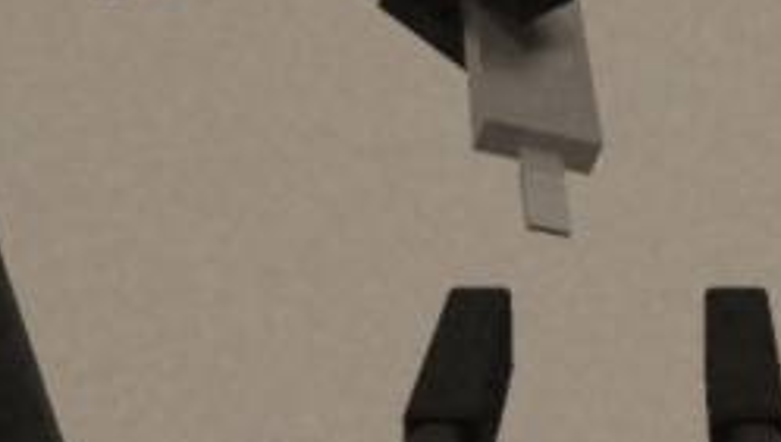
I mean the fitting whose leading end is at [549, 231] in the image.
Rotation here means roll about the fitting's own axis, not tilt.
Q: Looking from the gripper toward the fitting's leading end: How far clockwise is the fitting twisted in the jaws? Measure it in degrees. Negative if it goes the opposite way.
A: -16

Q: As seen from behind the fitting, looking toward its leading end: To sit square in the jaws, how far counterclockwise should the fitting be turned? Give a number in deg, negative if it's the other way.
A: -16
